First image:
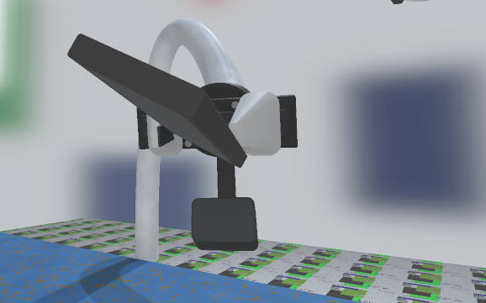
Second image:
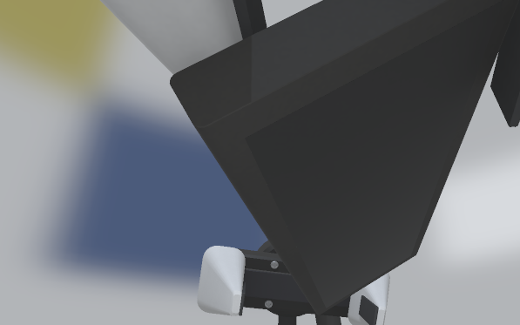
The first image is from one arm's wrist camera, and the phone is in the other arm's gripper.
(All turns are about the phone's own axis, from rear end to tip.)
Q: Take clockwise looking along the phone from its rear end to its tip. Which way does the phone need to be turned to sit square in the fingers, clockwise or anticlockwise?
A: clockwise
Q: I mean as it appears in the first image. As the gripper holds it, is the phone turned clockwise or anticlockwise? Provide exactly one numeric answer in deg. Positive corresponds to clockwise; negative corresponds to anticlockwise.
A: 28
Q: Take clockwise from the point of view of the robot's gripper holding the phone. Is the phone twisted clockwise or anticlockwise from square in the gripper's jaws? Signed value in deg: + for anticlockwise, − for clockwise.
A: 28
